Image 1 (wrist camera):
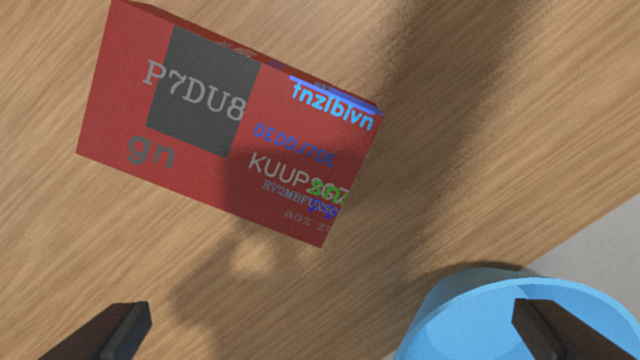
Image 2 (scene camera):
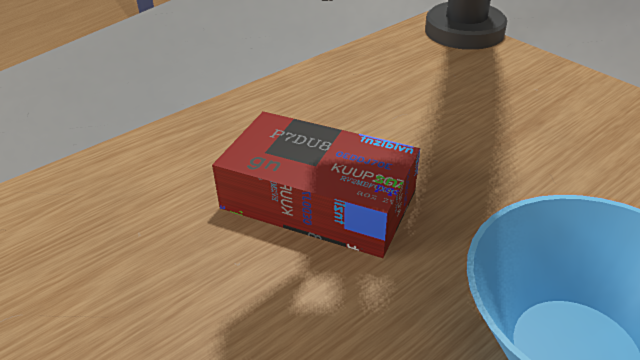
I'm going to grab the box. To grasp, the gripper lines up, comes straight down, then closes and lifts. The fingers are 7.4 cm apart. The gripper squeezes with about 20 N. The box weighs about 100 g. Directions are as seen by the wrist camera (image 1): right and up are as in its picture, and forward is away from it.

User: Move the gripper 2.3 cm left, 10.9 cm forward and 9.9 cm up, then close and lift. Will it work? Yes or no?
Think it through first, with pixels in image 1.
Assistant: Open fingertips: (198, 29) and (354, 26)
Their height above the table: 2.6 cm
Way in: a finger hits the box at (184, 35).
Answer: No
